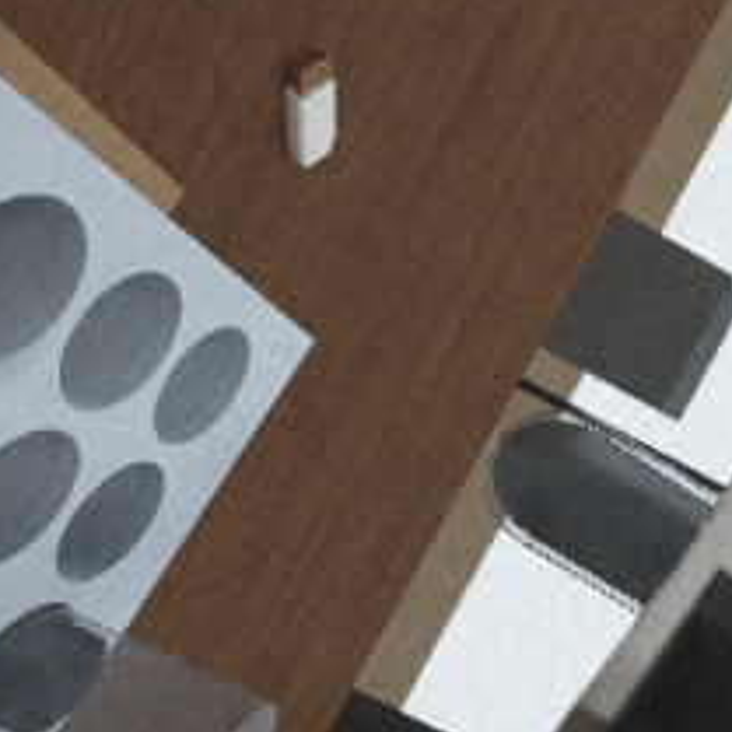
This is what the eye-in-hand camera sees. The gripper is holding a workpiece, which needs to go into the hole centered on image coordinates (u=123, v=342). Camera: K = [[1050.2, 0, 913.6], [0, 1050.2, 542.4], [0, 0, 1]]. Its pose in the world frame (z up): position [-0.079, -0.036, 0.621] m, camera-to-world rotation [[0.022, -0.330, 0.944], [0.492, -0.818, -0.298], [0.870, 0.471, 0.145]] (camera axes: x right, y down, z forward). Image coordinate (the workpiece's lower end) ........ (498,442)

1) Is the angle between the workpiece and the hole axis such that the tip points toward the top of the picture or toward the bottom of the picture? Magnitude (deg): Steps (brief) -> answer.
Tip at (498,442)
30 mm back along its center line: (658,543)
If it were straight, that would be at (666,529)
The difference has a component of 15.3 px toward the bottom of the picture
At about 6.02 px/mm, that's 15.3 / 6.02 = 2.5 mm
Its tail end leans asin(2.5 / 30) = 5° that way, so its tip points toward the top of the picture
=> up, 5°

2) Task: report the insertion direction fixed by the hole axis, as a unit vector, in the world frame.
[0.00, 0.00, -1.00]

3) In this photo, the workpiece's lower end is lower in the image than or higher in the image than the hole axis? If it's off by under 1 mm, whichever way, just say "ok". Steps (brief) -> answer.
Tip at (498,442), hole at (123,342)
Gap along the axis ≈ 59.4 mm
Pushed straight in, it lands at (140,254)
Its miss has a component of 85.8 px toward the top of the picture
Scale that way ≈ 6.45 px/mm
Offset = 85.8 / 6.45 = 13.3 mm
=> higher

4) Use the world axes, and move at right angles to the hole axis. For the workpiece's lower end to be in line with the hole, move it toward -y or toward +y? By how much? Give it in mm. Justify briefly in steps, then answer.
Move toward the bottom of the picture ≈ 13.3 mm, along [-0.43, -0.90, 0.00]
Move away from the viewer ≈ 8.7 mm, along [0.90, -0.43, 0.00]
y: 13.3 × -0.9 + 8.7 × -0.43 = -15.7 mm
=> -y, 15.7 mm

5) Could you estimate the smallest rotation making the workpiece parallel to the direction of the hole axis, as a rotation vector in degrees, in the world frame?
[-6, -1, 0]

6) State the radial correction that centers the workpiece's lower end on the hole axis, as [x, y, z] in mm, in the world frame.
[2.2, -15.7, 0.0]

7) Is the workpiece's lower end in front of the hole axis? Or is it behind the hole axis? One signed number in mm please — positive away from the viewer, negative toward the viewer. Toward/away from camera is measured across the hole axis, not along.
-8.7

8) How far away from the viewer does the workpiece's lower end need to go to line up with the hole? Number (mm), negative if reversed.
8.7

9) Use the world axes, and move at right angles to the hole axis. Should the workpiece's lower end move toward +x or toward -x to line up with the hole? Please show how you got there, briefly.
Move toward the bottom of the picture ≈ 13.3 mm, along [-0.43, -0.90, 0.00]
Move away from the viewer ≈ 8.7 mm, along [0.90, -0.43, 0.00]
x: 13.3 × -0.43 + 8.7 × 0.9 = 2.1 mm
=> +x

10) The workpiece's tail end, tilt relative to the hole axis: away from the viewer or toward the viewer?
away

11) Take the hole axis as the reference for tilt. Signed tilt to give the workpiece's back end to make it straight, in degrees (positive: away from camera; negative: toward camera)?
-4°
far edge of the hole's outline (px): (163,359)
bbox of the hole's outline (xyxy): [59, 271, 181, 410]
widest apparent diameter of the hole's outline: 161 px
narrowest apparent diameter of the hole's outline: 92 px
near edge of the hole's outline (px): (77,322)
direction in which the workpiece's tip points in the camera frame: [-0.81, -0.55, -0.20]
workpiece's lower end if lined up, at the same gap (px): (468,517)
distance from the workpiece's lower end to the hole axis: 15.9 mm
